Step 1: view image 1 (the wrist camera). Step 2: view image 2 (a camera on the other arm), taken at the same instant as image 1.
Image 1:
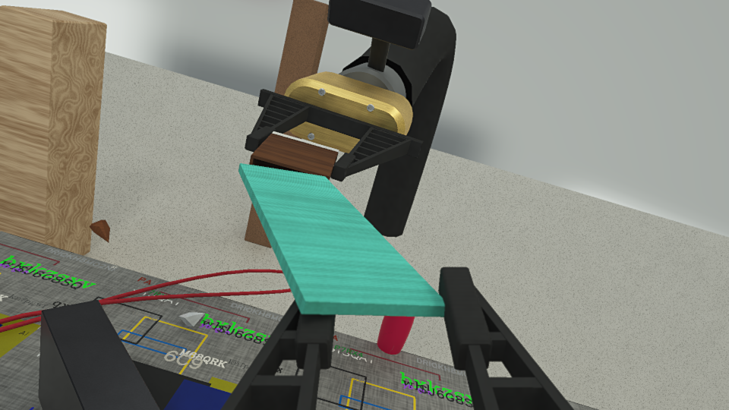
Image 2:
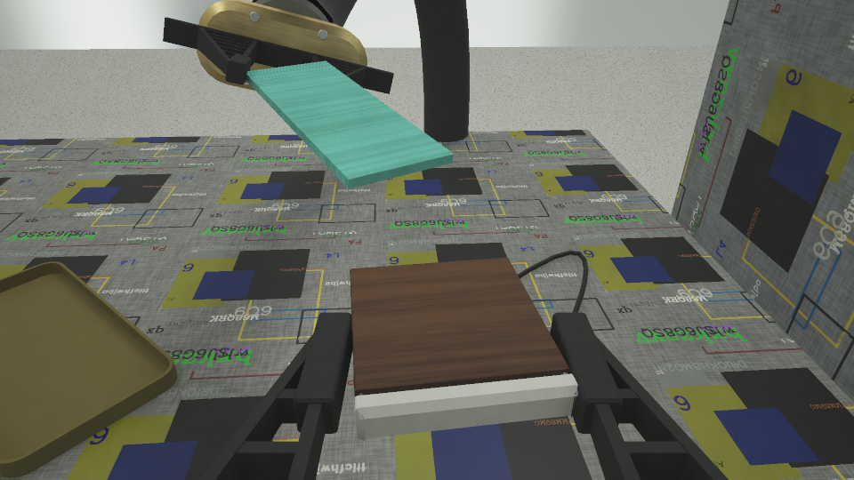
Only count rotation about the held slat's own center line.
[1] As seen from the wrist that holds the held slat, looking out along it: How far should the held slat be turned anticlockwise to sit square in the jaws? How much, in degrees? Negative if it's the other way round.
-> 16
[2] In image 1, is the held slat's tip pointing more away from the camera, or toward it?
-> away
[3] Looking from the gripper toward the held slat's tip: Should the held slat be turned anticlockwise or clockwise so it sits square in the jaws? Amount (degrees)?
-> anticlockwise, 16°
